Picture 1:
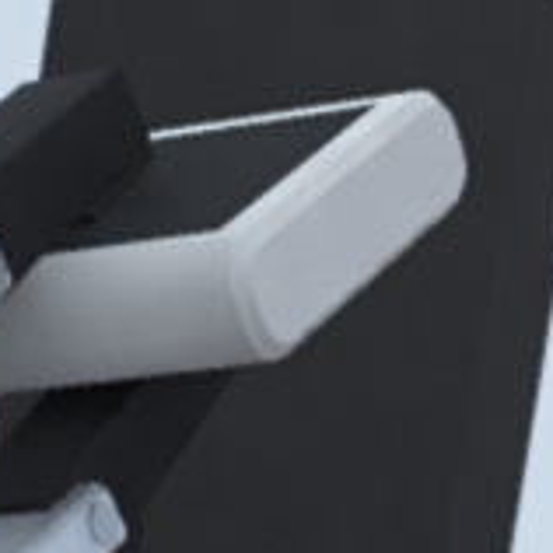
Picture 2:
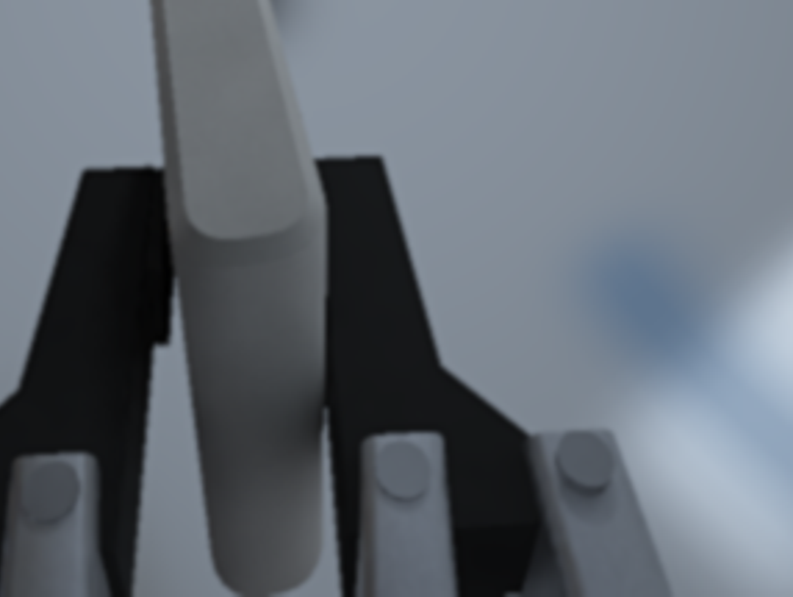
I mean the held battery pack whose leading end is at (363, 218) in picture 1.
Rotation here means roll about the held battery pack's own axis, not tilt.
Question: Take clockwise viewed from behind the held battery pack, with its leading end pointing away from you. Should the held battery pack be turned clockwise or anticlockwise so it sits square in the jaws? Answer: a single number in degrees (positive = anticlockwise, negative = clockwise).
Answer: -8

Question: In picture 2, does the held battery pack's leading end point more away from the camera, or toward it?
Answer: Away

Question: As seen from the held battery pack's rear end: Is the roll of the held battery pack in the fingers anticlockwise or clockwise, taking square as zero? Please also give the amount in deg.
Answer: 8° anticlockwise

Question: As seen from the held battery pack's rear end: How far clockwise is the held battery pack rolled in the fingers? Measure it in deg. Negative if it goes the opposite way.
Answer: -8
